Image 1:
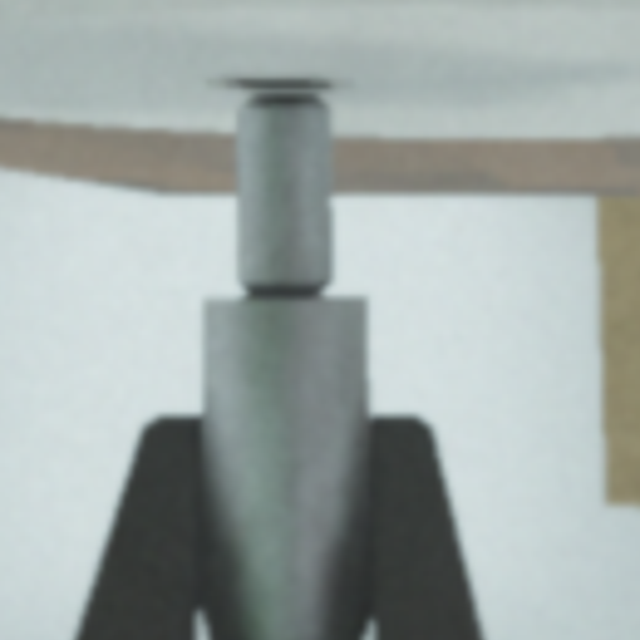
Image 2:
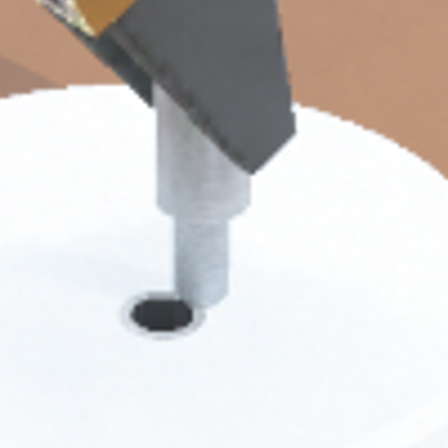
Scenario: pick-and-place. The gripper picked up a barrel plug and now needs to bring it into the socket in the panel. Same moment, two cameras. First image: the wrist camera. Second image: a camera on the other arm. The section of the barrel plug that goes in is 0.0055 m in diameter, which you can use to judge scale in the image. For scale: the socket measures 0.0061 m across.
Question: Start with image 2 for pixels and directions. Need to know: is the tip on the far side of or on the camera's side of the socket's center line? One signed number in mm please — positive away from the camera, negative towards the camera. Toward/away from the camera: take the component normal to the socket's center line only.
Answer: 3.0
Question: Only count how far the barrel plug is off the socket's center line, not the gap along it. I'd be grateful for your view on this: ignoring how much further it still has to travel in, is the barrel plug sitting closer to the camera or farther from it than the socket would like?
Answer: farther
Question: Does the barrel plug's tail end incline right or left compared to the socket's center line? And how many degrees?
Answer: 0.3° left
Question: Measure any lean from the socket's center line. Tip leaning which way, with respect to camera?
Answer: Toward the camera.
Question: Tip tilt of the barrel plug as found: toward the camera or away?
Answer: As found, the tip is tilted 1.9° toward the camera.
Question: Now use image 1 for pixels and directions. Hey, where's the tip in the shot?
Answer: (284, 95)
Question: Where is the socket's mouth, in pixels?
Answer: (279, 83)
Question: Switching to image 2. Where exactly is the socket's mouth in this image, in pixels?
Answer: (161, 315)
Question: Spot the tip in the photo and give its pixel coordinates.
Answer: (200, 297)
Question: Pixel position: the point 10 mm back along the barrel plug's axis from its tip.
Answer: (202, 208)
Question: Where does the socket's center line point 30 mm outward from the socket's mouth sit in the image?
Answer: (166, 42)
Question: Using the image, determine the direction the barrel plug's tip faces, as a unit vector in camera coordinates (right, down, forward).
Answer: [0.02, 0.88, 0.48]
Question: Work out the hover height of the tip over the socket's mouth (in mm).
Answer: 0.2
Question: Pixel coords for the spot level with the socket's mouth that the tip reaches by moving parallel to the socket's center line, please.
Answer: (200, 299)
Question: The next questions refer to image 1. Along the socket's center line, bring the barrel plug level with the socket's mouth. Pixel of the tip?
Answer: (284, 91)
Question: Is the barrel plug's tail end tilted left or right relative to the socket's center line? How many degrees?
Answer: 1.7° right
